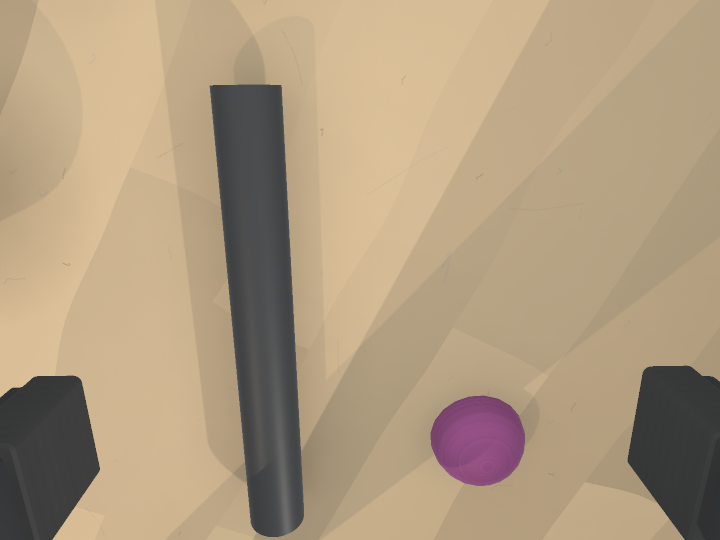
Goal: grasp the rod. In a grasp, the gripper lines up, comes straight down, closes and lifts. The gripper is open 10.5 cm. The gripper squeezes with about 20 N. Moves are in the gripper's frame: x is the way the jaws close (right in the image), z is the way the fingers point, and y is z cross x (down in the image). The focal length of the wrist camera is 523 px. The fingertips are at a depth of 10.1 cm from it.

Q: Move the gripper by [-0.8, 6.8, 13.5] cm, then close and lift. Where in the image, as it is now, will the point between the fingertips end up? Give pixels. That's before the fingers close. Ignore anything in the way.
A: [345, 377]

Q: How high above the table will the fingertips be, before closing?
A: 0.7 cm

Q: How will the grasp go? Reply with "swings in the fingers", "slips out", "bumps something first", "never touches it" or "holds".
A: holds

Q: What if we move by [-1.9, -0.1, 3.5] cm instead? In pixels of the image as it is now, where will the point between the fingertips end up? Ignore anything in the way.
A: [286, 338]

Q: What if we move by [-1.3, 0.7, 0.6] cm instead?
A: [302, 432]
